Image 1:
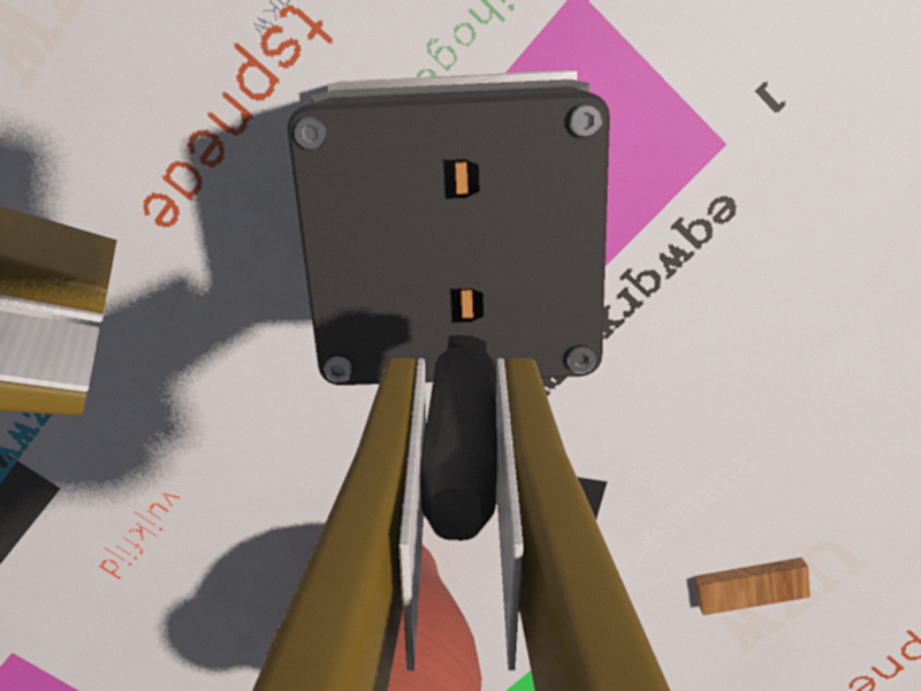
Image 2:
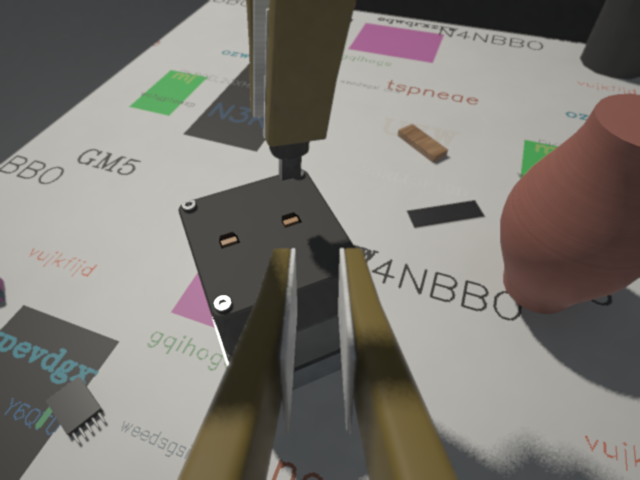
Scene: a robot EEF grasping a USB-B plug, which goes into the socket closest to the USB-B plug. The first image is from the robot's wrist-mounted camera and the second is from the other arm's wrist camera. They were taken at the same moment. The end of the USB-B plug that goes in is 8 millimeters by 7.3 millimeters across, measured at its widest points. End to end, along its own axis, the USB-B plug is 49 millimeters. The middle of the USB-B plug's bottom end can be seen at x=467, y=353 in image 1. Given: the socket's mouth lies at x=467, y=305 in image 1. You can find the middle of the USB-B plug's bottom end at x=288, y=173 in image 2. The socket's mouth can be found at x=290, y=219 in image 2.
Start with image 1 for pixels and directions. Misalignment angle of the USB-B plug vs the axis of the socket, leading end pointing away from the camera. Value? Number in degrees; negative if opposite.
-4
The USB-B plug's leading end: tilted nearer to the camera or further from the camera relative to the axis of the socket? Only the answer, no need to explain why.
Nearer
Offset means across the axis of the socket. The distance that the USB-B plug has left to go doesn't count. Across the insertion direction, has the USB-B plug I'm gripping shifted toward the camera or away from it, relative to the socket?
It has shifted away from the camera.
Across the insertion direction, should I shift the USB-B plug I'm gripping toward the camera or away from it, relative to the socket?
I should shift it toward the camera.
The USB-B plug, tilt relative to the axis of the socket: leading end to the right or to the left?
Right
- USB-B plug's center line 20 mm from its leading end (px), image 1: x=463, y=405
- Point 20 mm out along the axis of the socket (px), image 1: x=467, y=336
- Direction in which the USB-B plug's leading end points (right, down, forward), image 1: [0.04, -0.44, 0.90]
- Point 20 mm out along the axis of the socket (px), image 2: x=287, y=186
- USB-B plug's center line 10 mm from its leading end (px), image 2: x=289, y=153
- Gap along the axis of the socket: 27.0 mm
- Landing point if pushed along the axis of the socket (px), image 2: x=292, y=218
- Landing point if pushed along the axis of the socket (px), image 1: x=467, y=308
